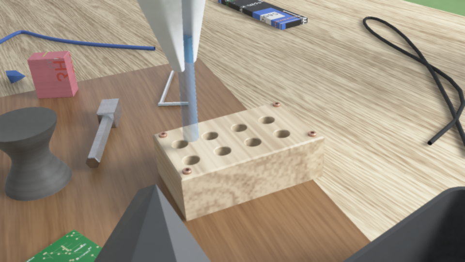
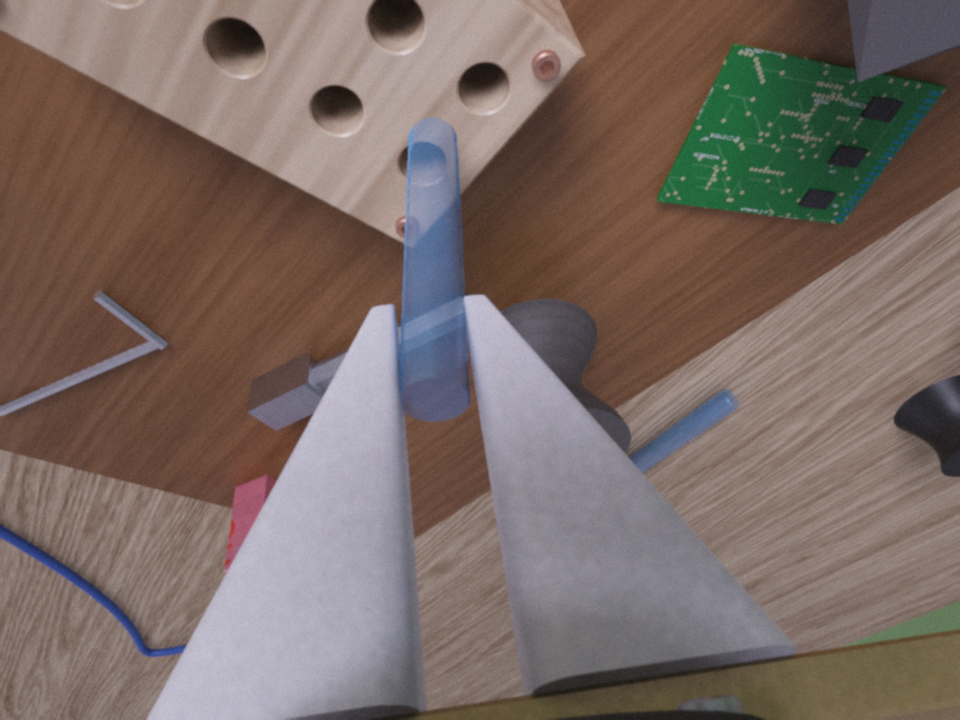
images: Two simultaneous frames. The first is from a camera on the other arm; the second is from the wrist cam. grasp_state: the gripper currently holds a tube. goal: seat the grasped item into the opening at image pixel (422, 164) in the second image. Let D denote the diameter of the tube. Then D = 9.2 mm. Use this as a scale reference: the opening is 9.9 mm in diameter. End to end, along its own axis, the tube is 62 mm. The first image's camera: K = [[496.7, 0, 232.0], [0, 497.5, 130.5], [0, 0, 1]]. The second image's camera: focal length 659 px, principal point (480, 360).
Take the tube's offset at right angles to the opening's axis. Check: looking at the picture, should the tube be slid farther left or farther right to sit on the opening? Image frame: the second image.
Farther left
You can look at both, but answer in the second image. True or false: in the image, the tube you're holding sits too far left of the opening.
False
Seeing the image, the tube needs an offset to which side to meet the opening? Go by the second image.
The left
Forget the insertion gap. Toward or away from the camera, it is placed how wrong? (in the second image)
Too much toward the camera
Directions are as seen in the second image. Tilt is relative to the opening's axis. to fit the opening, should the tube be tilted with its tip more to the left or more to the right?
left
